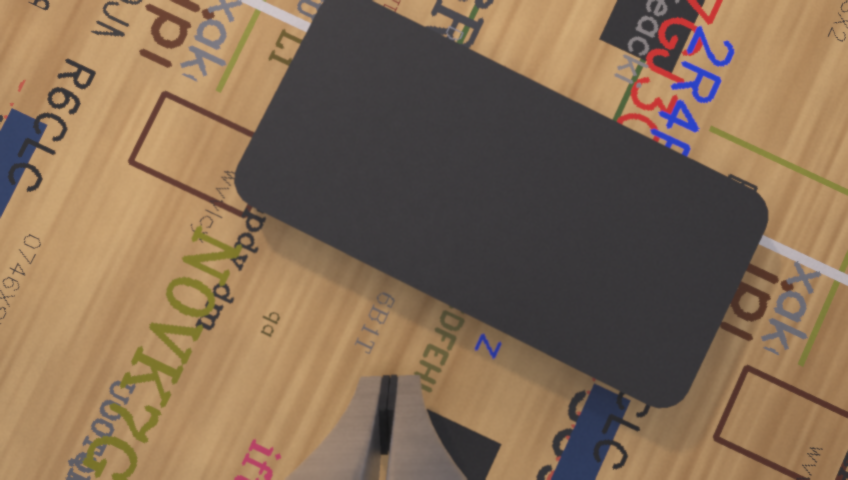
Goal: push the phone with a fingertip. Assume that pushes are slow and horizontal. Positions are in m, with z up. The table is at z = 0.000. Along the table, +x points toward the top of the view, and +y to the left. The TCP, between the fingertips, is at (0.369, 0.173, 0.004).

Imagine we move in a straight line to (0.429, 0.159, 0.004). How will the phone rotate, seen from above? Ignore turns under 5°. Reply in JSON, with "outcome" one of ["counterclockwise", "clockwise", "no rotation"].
{"outcome": "clockwise"}

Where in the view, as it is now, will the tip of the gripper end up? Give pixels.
(436, 198)

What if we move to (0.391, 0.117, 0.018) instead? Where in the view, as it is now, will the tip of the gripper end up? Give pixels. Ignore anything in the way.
(588, 327)

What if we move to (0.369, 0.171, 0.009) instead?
(394, 399)

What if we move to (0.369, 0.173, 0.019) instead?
(387, 410)

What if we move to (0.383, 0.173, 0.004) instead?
(391, 349)
